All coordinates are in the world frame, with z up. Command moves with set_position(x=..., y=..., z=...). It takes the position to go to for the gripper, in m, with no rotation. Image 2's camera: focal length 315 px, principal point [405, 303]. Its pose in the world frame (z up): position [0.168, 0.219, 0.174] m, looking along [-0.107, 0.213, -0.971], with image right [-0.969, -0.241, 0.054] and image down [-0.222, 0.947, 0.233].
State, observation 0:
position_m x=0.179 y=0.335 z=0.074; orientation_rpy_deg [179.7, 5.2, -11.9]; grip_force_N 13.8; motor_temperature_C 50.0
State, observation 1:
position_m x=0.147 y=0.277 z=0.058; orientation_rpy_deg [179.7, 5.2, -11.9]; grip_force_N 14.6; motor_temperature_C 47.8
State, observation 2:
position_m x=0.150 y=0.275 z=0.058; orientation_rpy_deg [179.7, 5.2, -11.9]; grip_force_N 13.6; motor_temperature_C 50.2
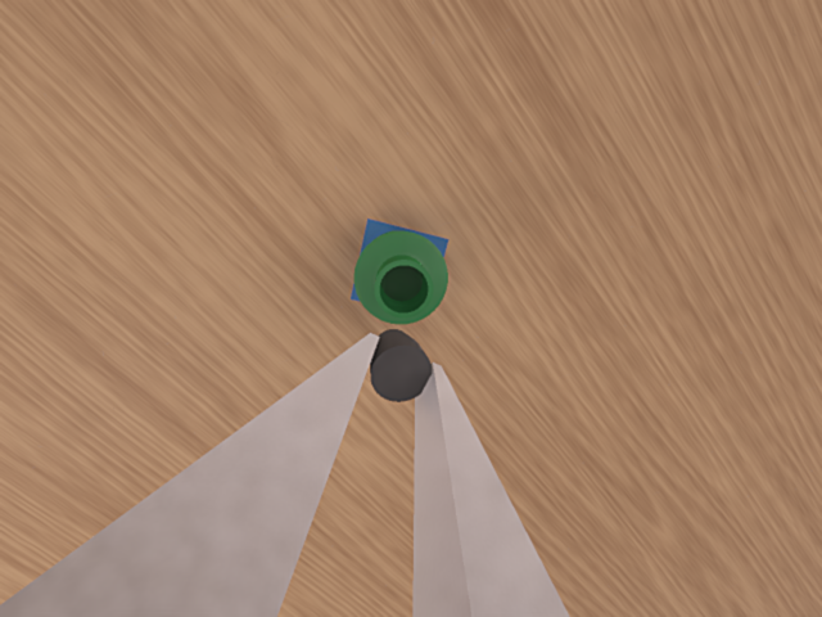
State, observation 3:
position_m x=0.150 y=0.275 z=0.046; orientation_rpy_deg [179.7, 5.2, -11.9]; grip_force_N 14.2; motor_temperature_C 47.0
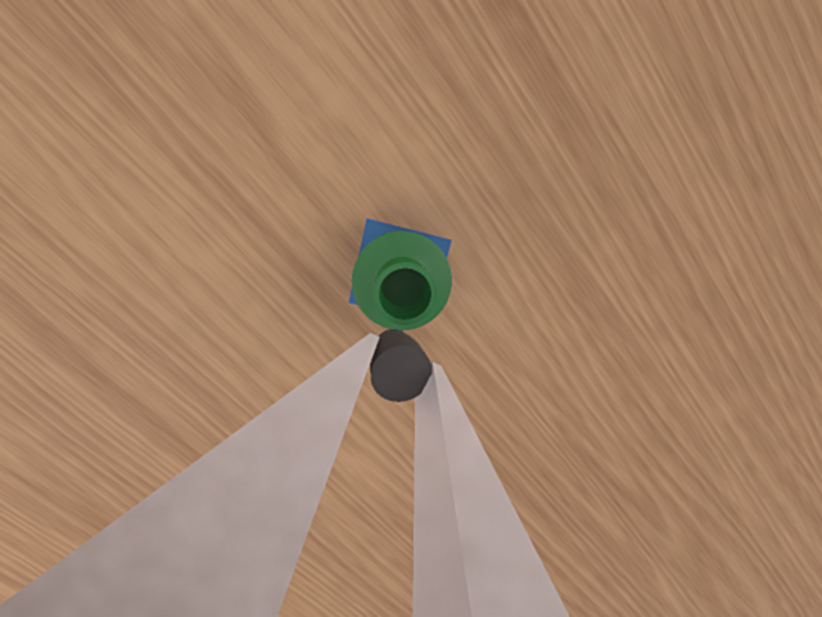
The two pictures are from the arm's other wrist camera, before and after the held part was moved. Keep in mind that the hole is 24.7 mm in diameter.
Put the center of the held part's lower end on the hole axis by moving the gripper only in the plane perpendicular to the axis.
set_position(x=0.150, y=0.249, z=0.046)
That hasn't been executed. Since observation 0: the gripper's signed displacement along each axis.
x=-0.029 y=-0.060 z=-0.028
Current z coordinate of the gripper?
0.046 m
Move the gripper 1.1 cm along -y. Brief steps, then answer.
Now at x=0.150 y=0.275 z=0.046
Move by x=0.000 y=-0.011 z=0.000
x: 0.150 + 0.000 = 0.150
y: 0.275 - 0.011 = 0.264
z: 0.046 + 0.000 = 0.046
Answer: set_position(x=0.150, y=0.264, z=0.046)
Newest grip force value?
14.2 N
